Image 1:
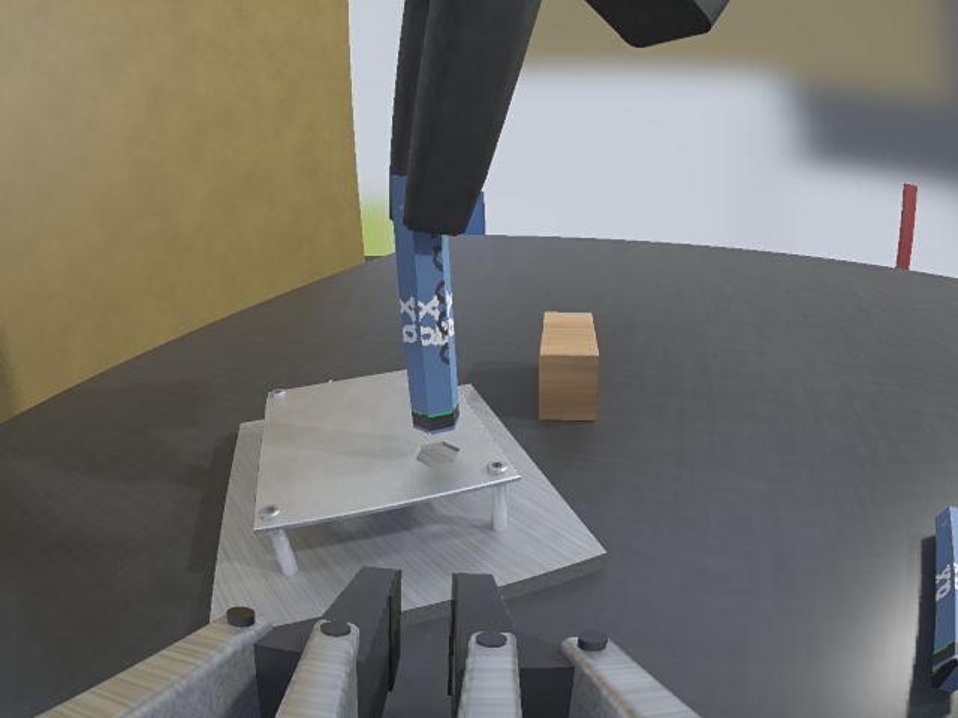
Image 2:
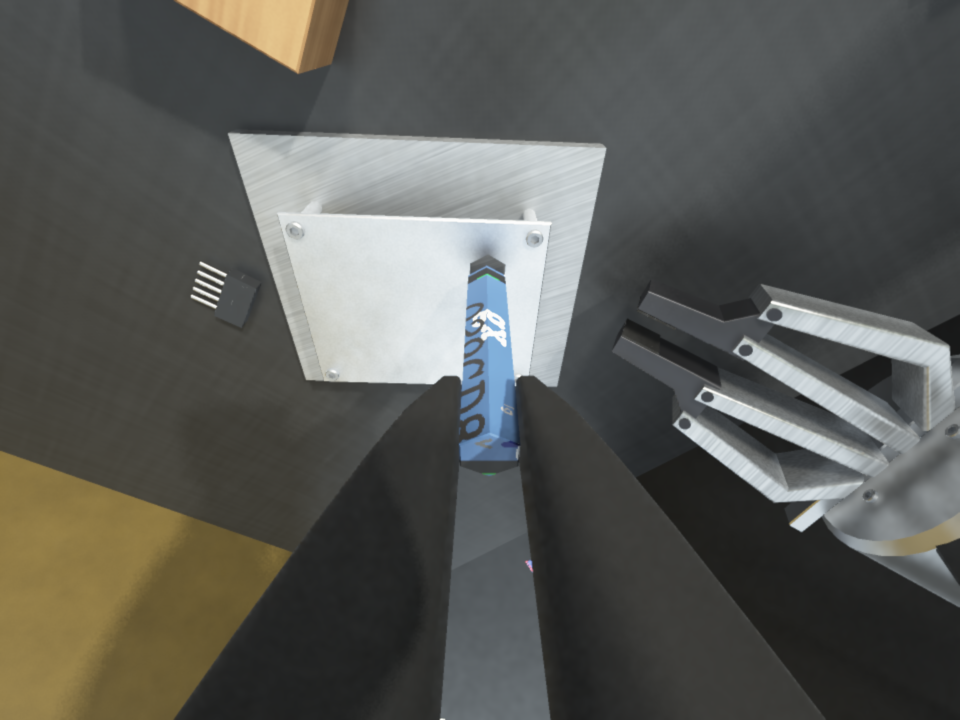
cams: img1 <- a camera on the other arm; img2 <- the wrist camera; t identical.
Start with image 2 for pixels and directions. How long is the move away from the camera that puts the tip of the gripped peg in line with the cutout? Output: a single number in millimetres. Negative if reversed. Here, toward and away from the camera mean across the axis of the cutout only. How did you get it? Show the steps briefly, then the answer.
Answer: Image 2: leading end at (486, 284), cutout at (487, 273)
Image 1: leading end at (436, 423), cutout at (436, 453)
Let g be the gap along the axis, d the offset away from image 2's camera, and s the offset to the right in image 2
s ≈ -0.4 mm
In image 2 it looks 3.9 mm out along the axis: 0.47 g + 0.88 d = 3.9
In image 1 it looks 9.4 mm out along the axis: 0.85 g - 0.13 d - 0.51 s = 9.4
Solving: g = 10.6 mm, d = -1.2 mm
Answer: 1.2
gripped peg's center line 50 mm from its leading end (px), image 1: (423, 265)
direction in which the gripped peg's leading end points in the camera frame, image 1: [0.05, 0.93, 0.37]
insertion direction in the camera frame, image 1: [0.05, 0.93, 0.37]
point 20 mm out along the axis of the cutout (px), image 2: (487, 301)
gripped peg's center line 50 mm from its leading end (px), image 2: (488, 377)
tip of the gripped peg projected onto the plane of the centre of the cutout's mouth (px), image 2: (486, 270)
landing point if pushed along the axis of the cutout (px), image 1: (439, 452)
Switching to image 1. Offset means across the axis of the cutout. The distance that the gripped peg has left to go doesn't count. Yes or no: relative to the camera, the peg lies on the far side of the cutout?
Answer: Yes
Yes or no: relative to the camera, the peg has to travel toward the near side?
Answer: Yes
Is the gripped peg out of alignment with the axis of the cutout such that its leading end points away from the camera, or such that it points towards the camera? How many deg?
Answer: 0°
